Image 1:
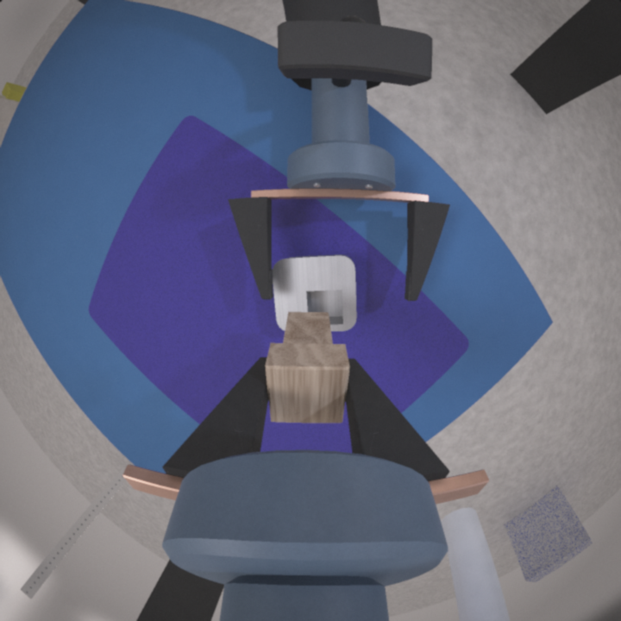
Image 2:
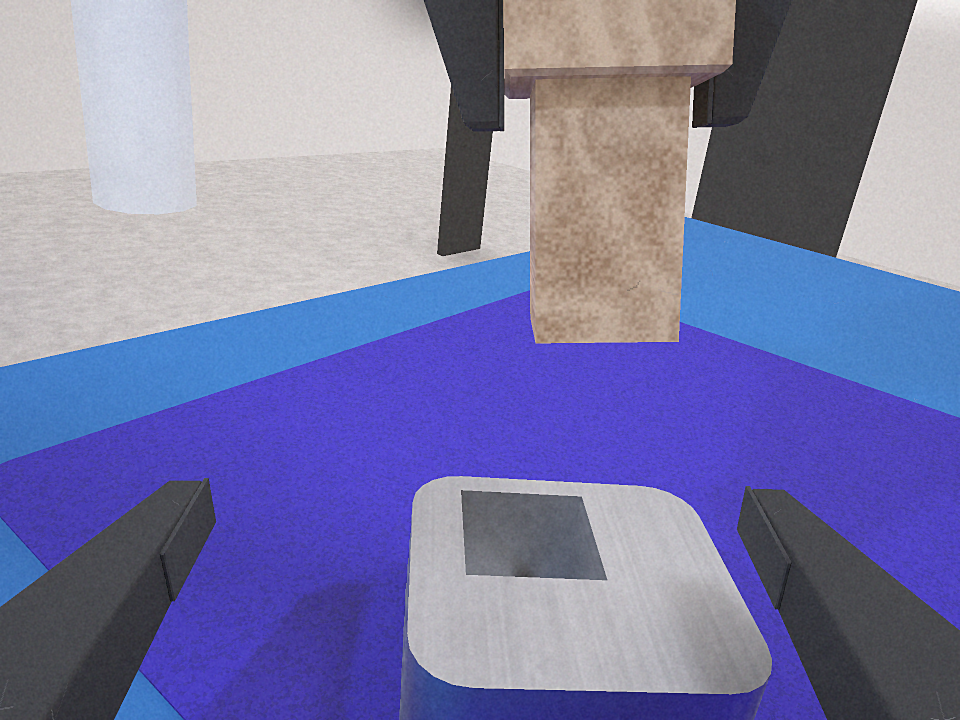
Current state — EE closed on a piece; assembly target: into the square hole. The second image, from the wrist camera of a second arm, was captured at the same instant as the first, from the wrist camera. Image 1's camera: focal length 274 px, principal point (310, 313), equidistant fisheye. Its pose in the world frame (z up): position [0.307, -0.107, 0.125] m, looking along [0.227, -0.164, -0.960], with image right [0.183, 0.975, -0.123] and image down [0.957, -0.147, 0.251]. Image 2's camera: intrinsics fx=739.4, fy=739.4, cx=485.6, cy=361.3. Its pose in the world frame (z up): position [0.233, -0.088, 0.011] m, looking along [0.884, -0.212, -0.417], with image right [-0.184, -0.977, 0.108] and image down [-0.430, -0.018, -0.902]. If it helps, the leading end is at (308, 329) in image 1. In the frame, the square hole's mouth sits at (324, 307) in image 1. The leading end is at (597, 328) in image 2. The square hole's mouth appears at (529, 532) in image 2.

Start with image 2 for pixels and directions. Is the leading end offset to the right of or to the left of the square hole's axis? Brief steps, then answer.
Leading end at (597, 328), square hole at (529, 532)
Gap along the axis ≈ 46.5 mm
Pushed straight in, it lands at (561, 525)
Its miss has a component of 30.9 px to the right
Scale that way ≈ 4.67 px/mm
Offset = 30.9 / 4.67 = 6.6 mm
So: right
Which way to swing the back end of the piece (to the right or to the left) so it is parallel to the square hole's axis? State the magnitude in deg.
right, 9 degrees
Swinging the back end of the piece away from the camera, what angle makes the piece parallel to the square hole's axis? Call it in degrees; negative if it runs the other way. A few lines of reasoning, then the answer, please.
If it were straight, the piece would be seen about 69° from end-on
It's seen about 79° from end-on
Its back end leans 79 - 69 = 10° further from the camera, so its leading end points nearer to the camera
So: -10
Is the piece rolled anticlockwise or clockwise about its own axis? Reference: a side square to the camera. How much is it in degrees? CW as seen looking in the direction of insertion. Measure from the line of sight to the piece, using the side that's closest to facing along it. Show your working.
Across its leading end, its midline runs from (532, 329) to (663, 327)
Square to the camera, that would run from (532, 327) to (664, 329)
So it's rolled about 7° anticlockwise
So: anticlockwise, 7 degrees
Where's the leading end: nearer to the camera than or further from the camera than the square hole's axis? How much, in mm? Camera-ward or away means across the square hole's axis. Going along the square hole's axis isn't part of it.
further, 4.7 mm
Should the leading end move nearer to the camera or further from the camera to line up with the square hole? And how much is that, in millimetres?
nearer, 4.7 mm
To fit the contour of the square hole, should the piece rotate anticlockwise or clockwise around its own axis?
anticlockwise
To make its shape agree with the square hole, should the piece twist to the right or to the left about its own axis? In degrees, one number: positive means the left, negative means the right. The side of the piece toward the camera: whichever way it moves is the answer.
-5
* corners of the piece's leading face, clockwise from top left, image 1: (288, 311), (328, 312), (326, 346), (289, 345)
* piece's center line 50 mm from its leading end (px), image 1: (307, 379)
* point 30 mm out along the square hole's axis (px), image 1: (321, 318)
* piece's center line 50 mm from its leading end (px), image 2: (603, 49)
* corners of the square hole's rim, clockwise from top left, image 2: (460, 490), (581, 496), (607, 580), (465, 574)
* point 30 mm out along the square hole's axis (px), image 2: (549, 408)
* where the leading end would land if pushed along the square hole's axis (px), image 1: (315, 311)
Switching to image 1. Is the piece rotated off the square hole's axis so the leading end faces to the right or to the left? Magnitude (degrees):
left, 7 degrees
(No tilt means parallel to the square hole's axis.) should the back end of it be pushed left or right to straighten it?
left
